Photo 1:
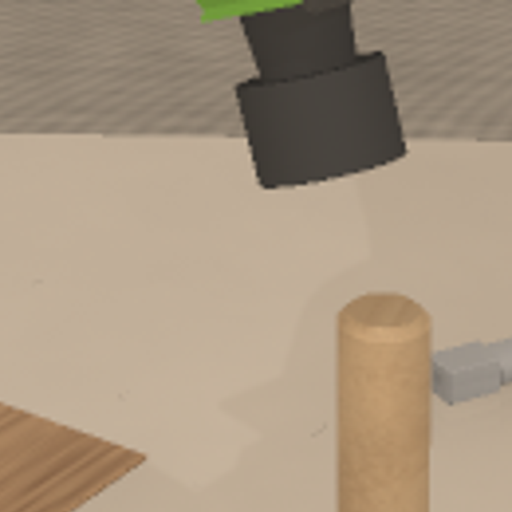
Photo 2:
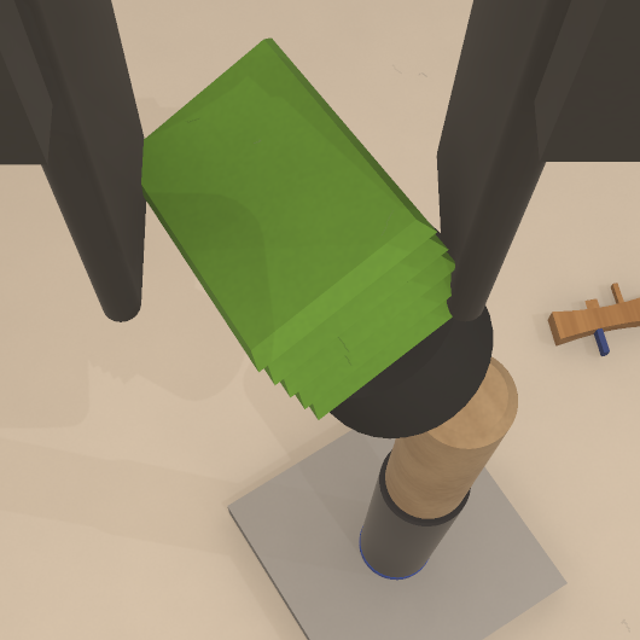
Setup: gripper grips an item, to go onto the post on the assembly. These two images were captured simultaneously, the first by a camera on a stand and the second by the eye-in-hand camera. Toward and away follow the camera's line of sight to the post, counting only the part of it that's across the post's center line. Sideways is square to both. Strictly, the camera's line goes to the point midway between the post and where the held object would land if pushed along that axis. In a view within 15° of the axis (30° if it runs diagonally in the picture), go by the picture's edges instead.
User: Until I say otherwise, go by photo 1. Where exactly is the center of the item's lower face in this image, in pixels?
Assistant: [333, 169]
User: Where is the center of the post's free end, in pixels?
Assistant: [384, 310]
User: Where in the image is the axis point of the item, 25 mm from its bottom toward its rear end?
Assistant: [299, 28]
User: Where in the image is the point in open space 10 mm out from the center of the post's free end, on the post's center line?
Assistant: [384, 260]
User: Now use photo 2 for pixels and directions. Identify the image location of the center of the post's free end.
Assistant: [466, 394]
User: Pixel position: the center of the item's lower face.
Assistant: [399, 348]
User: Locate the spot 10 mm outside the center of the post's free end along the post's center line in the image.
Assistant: [476, 373]
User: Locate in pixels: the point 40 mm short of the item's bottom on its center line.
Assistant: [289, 222]
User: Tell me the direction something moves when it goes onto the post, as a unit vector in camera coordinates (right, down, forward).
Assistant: [0.02, 0.34, 0.94]
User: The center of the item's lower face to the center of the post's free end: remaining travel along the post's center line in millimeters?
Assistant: 22.8 mm
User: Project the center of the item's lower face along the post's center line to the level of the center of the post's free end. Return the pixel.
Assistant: [387, 397]
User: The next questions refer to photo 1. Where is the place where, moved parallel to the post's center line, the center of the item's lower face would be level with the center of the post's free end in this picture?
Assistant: [334, 284]
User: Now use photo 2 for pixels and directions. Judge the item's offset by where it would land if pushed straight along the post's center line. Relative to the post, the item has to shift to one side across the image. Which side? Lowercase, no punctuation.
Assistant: right
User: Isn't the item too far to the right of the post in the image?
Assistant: No
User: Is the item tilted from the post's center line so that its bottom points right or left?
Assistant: Right
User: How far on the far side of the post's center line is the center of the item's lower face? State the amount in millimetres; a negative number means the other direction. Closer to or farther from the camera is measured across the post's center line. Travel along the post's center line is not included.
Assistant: -5.3
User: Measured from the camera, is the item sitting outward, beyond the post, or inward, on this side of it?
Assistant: Inward
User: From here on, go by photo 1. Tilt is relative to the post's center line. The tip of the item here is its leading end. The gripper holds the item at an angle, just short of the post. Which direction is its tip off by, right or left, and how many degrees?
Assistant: Right, 14 degrees
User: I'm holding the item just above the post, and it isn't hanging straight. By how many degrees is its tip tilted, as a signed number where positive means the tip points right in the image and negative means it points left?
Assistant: 14°
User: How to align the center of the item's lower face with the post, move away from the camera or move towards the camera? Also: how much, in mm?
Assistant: Towards, 9.3 mm
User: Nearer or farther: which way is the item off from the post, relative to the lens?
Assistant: Farther
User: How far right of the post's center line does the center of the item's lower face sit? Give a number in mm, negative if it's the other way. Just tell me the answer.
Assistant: -9.0
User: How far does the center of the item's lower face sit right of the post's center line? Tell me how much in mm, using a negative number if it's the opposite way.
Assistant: -9.0
